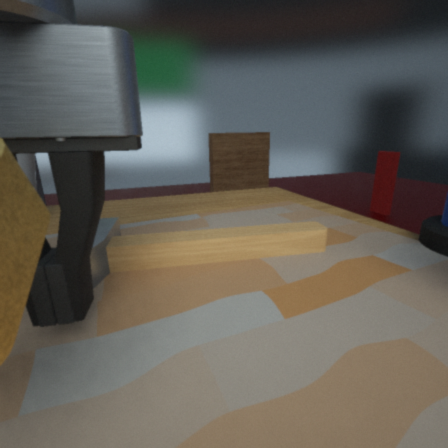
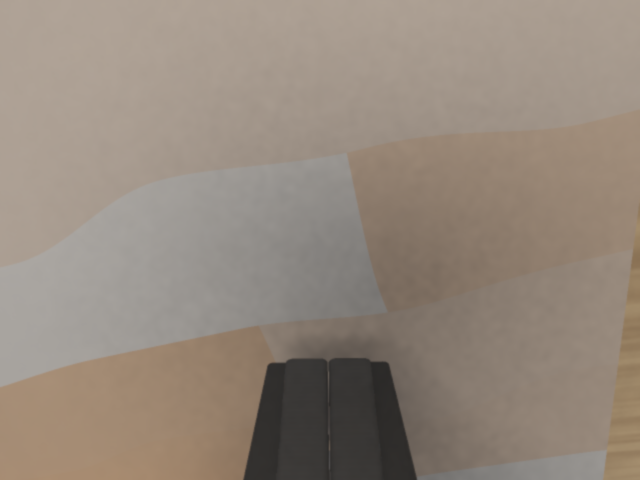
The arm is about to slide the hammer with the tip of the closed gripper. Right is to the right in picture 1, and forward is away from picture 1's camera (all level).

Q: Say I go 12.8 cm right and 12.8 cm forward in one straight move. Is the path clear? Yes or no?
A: No
